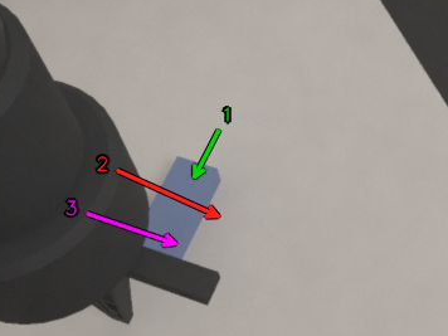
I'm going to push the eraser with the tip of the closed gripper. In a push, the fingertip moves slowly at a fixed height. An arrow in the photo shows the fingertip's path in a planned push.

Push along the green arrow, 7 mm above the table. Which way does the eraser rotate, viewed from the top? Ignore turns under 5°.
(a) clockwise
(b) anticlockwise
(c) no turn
c
